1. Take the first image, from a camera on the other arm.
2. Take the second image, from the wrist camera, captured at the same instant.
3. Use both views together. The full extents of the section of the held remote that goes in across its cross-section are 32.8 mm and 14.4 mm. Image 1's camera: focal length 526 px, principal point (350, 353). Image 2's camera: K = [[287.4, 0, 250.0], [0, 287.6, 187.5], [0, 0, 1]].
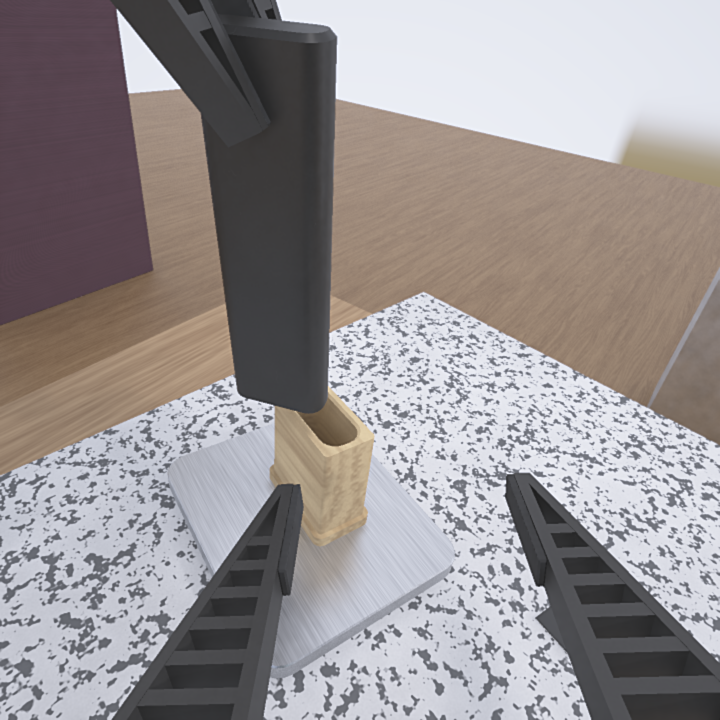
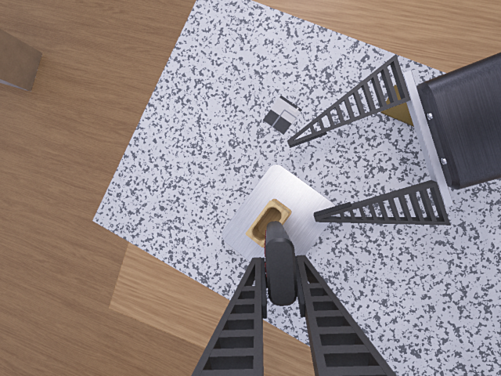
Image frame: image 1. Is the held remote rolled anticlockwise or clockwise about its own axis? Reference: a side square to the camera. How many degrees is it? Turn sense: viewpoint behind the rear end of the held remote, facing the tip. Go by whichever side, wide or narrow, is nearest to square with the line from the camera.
24° clockwise

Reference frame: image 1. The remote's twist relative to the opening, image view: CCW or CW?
CCW

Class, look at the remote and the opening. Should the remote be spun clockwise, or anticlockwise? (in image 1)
clockwise

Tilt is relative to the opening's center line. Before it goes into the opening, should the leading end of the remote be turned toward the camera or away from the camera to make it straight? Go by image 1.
toward

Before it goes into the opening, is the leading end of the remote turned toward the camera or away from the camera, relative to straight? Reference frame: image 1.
away

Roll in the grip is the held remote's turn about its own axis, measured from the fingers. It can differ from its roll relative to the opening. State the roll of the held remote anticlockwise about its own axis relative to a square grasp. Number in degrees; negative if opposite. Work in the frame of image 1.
0

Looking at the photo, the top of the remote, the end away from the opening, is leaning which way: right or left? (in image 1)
left

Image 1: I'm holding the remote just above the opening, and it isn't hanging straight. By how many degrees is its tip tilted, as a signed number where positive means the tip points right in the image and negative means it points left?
2°
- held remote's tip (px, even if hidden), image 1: (282, 394)
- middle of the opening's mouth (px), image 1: (322, 413)
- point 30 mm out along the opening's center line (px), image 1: (327, 348)
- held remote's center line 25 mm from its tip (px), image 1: (279, 340)
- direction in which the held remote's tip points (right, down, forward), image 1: [-0.05, 0.76, 0.65]
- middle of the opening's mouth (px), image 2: (266, 224)
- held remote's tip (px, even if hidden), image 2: (275, 239)
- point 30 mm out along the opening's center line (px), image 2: (262, 226)
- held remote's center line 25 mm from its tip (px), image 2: (276, 244)
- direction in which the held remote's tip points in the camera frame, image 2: [0.06, 0.04, 1.00]
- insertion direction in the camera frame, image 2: [0.16, 0.04, 0.99]
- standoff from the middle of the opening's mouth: 11.5 mm
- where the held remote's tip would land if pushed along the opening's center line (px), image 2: (276, 238)
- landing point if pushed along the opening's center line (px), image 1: (282, 418)

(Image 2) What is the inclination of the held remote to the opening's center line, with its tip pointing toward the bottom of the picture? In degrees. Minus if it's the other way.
0

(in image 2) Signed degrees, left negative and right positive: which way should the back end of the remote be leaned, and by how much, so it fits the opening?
-6°
